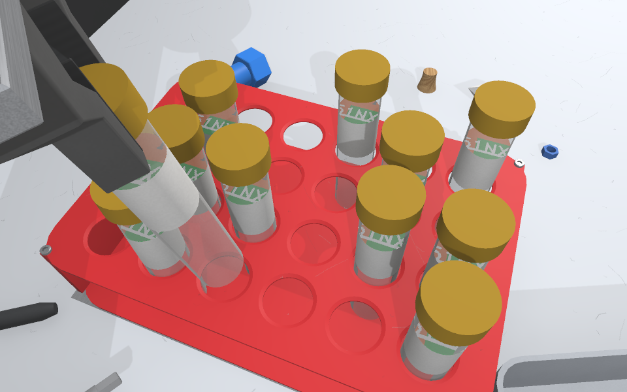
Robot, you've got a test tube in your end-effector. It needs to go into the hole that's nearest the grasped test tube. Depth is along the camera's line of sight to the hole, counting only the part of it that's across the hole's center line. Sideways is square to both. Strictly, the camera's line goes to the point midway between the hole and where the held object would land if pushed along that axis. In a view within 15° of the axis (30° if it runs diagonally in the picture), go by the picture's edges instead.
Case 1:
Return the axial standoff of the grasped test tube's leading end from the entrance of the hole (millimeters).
14.5

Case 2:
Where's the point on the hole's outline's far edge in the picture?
(216, 256)

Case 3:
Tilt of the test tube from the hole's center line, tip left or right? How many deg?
10° right

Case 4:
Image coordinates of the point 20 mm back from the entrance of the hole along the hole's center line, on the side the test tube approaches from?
(216, 255)

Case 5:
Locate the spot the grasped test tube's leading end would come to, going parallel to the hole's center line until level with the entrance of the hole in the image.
(226, 280)

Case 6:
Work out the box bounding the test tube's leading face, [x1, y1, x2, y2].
[200, 245, 241, 285]

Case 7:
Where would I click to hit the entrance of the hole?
(224, 276)

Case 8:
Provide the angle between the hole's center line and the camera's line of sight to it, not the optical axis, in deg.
28

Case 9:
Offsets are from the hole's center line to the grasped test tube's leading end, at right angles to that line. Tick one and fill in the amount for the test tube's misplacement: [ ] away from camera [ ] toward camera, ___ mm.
Toward camera, 2.1 mm

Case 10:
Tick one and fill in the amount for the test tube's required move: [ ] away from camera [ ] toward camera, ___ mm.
Away from camera, 2.1 mm

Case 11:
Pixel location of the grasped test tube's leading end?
(220, 265)

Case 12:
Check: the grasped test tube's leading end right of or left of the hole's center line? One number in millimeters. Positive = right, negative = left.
0.2

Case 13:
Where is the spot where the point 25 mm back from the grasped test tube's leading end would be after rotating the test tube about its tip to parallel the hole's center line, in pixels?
(209, 235)
